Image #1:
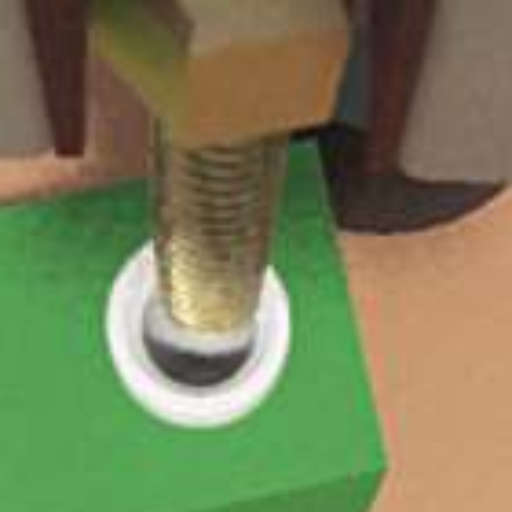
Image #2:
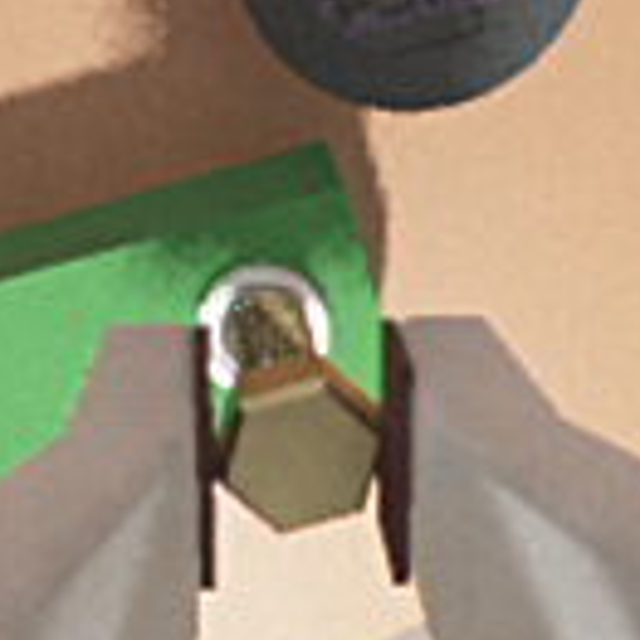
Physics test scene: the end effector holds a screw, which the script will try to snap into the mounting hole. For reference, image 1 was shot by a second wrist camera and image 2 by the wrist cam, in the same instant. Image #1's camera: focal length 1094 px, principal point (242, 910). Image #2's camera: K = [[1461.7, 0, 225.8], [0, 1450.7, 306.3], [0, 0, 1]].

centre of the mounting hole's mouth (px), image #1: (198, 319)
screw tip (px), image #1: (209, 287)
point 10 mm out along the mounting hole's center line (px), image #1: (197, 258)
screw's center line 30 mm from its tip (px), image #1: (226, 31)
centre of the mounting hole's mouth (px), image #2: (262, 335)
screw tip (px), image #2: (269, 326)
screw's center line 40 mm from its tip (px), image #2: (301, 459)
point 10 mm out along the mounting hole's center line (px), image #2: (265, 363)
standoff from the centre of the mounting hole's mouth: 2.1 mm
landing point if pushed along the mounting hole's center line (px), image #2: (269, 321)
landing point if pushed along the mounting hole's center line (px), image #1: (209, 299)

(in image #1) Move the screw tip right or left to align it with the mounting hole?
left

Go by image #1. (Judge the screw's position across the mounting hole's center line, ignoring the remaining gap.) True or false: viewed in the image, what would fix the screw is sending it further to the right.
False

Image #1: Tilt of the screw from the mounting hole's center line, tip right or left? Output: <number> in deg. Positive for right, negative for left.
-2

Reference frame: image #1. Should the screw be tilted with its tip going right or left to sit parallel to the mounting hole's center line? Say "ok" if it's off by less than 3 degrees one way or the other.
ok

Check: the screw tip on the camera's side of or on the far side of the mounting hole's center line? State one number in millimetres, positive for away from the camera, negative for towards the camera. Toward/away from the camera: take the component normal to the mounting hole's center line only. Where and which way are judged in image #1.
1.8
